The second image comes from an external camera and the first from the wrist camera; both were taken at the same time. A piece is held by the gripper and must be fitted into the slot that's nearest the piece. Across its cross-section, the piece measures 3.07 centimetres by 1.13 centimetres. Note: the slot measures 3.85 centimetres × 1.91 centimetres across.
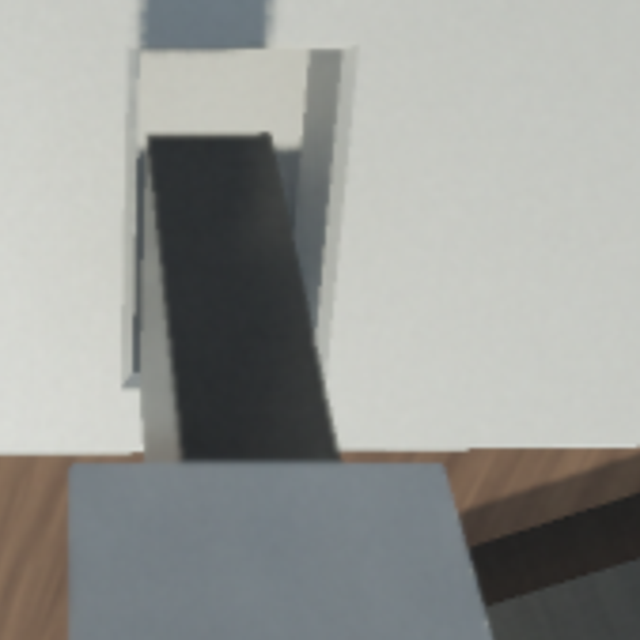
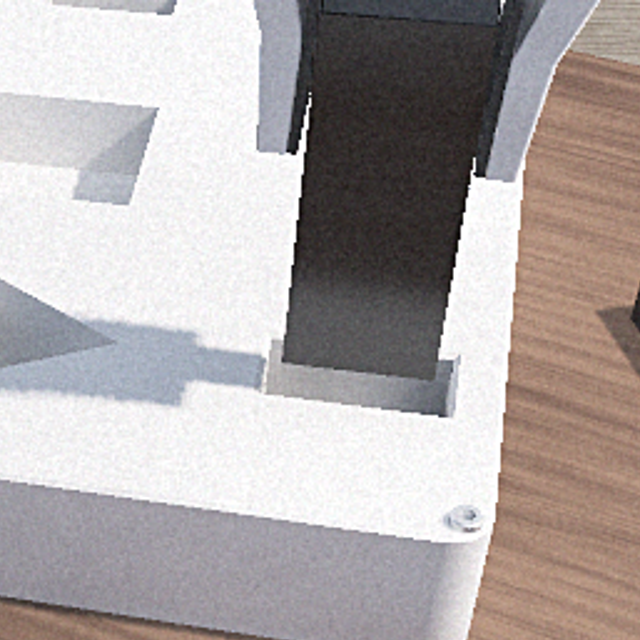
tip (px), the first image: (201, 269)
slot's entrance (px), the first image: (232, 226)
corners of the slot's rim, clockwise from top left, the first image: (140, 56), (344, 55), (314, 377), (132, 379)
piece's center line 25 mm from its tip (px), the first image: (224, 437)
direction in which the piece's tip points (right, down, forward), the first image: [-0.02, -0.54, 0.84]
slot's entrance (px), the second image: (357, 372)
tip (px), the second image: (359, 355)
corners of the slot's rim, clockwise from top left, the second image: (271, 333), (454, 355), (448, 414), (259, 389)
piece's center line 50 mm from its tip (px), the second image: (389, 147)
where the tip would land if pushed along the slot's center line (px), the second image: (355, 383)
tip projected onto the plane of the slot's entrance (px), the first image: (195, 226)
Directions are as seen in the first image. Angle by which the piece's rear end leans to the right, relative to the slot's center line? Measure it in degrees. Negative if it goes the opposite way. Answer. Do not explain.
0
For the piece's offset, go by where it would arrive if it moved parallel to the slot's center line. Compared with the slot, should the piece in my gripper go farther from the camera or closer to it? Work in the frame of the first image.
It should go farther from the camera.
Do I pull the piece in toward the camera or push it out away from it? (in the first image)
Push it out away from the camera, 0.7 mm.
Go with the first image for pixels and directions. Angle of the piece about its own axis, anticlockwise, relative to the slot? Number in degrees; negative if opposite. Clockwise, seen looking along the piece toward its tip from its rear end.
0
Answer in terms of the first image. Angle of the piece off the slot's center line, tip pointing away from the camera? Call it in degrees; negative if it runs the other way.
0
